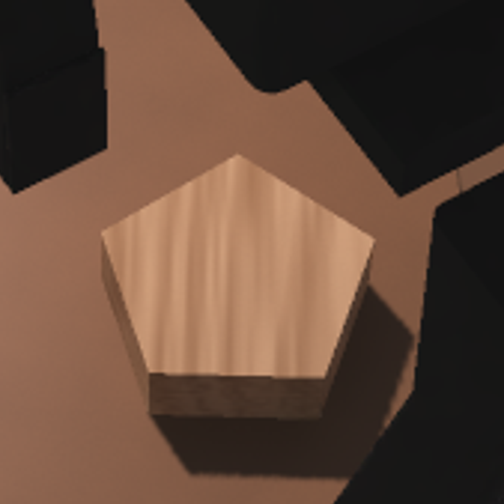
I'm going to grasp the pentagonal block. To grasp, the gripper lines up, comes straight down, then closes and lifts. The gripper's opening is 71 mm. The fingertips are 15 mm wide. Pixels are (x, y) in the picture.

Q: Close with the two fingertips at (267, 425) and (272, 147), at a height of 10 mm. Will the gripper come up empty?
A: No.
